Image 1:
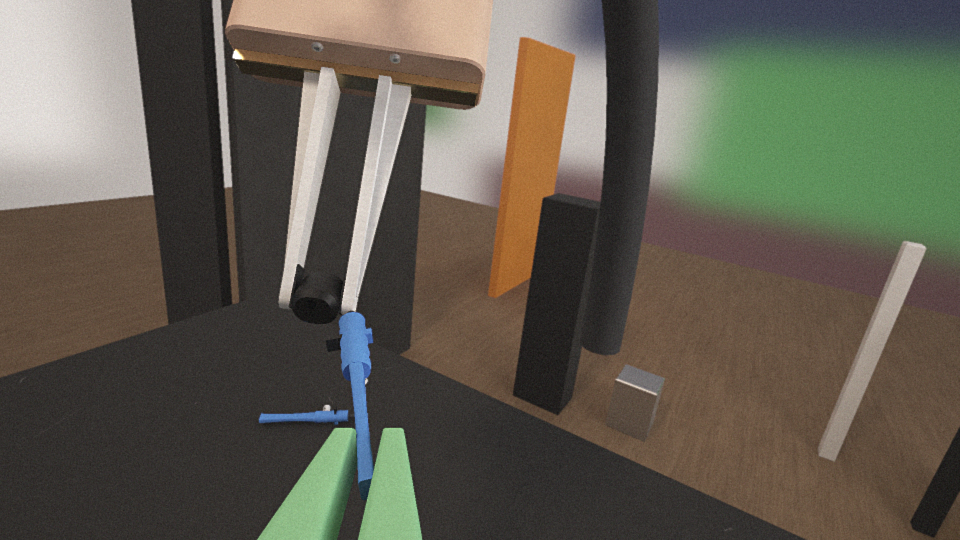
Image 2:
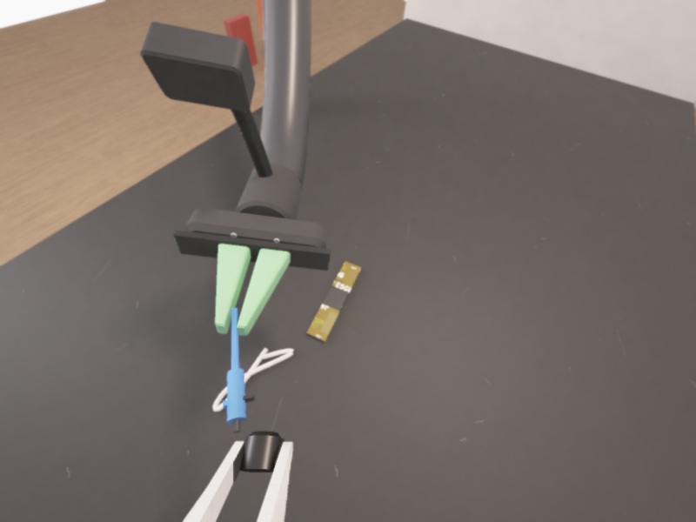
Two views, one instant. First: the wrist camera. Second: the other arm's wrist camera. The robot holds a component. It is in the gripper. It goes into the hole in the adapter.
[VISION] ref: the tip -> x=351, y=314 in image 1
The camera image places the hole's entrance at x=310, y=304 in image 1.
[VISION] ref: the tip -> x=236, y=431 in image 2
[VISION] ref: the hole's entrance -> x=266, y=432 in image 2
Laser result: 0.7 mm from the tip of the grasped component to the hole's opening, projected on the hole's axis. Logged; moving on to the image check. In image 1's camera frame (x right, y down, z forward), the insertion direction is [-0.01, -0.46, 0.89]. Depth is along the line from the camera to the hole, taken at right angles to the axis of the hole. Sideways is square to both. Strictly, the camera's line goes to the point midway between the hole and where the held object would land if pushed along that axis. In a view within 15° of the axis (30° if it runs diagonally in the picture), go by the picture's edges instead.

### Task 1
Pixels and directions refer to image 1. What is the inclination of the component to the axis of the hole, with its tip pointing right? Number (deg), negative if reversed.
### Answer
-15
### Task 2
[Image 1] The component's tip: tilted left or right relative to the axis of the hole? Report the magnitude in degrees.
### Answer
left, 15°
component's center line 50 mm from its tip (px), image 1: x=360, y=410
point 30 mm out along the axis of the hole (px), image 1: x=284, y=353
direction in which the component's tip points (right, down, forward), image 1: [-0.28, -0.50, 0.82]
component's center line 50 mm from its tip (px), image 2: x=235, y=346
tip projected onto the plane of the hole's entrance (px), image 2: x=236, y=433
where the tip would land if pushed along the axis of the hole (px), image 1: x=351, y=313
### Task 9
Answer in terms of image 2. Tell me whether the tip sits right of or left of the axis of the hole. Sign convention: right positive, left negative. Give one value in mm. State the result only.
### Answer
-15
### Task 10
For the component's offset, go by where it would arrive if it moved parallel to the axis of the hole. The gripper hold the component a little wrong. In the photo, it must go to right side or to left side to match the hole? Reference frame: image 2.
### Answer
Right side
